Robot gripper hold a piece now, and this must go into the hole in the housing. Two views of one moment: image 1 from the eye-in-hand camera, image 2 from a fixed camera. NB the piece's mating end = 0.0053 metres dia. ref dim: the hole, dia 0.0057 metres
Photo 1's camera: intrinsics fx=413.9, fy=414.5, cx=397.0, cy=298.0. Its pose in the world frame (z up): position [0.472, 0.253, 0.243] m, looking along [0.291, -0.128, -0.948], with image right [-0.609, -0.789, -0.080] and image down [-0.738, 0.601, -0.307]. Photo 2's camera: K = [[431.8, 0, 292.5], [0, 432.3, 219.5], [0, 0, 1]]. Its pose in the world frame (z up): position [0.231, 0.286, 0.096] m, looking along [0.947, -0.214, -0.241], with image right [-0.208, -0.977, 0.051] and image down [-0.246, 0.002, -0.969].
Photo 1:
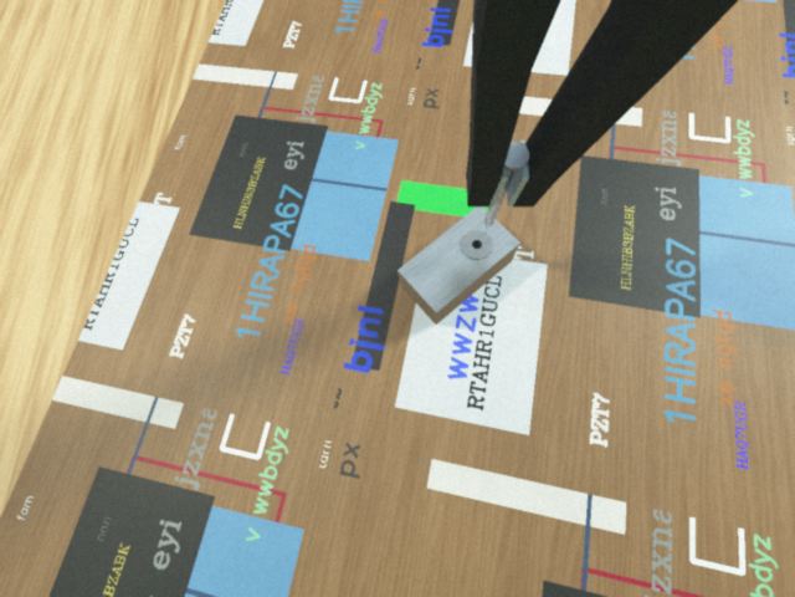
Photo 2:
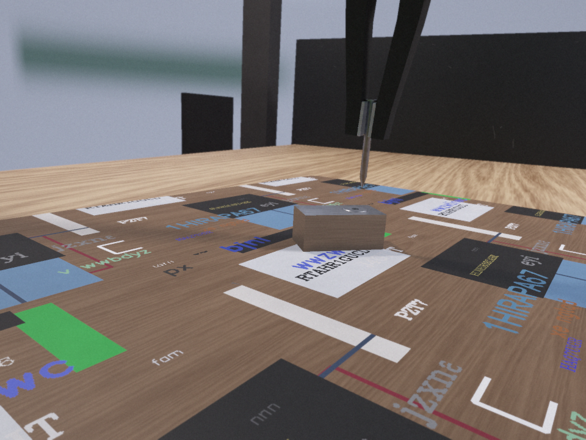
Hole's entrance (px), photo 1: (477, 244)
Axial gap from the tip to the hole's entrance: 16.9 mm

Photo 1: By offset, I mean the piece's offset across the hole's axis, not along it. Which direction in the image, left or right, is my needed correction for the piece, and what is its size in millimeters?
Left, 2.7 mm
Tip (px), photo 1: (486, 227)
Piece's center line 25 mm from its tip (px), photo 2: (365, 154)
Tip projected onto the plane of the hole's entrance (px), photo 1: (482, 241)
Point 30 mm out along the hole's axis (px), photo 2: (358, 169)
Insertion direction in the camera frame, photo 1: [0.08, 0.31, 0.95]
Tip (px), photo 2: (361, 187)
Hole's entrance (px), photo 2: (355, 208)

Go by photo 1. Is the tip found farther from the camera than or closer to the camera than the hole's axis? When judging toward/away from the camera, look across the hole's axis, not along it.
Farther
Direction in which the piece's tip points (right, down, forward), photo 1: [0.04, 0.27, 0.96]
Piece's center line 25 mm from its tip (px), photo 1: (495, 204)
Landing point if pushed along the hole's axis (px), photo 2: (360, 209)
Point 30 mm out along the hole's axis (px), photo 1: (483, 218)
